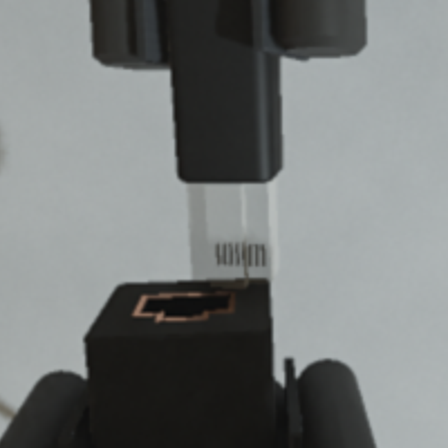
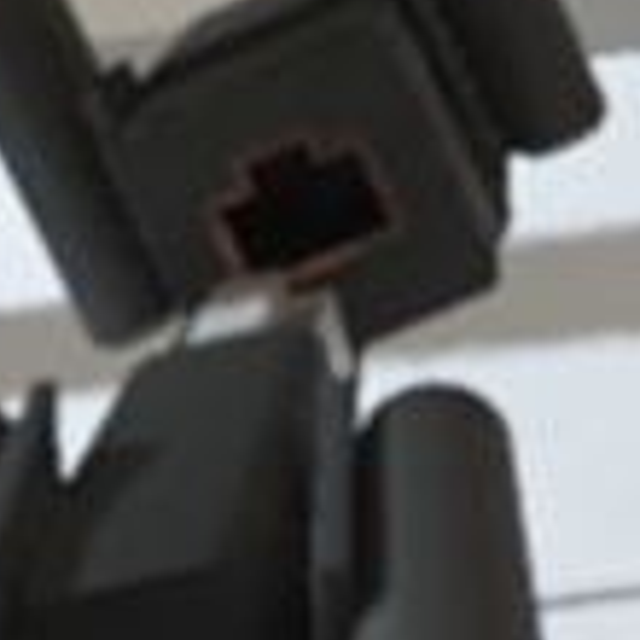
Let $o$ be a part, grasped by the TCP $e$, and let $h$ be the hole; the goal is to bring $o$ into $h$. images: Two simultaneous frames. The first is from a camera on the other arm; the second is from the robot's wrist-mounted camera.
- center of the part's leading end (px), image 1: [236, 276]
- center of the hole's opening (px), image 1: [186, 303]
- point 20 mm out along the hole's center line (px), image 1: [178, 158]
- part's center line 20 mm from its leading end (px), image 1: [230, 141]
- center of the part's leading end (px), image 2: [266, 347]
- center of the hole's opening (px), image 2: [304, 217]
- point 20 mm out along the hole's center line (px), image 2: [279, 301]
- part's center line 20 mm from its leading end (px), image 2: [230, 441]
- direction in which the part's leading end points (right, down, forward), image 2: [0.01, -0.12, 0.99]
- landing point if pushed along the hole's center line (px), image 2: [268, 340]
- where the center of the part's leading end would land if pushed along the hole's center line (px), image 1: [236, 285]
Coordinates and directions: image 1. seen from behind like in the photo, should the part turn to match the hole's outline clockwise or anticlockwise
anticlockwise
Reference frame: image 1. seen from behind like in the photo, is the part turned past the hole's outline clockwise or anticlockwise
clockwise
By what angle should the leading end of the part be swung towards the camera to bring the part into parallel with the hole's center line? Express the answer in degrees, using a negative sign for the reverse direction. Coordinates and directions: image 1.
2.1
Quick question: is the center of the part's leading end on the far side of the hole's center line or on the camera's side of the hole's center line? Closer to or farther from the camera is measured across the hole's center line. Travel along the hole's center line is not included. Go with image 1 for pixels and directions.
far side
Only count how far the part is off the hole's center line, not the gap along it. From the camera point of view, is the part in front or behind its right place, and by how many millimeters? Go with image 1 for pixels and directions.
Behind, 7.0 mm
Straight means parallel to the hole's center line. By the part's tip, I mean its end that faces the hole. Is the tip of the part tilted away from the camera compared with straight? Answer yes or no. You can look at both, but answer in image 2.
yes
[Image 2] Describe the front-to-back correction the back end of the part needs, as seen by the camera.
Leaning away from the camera
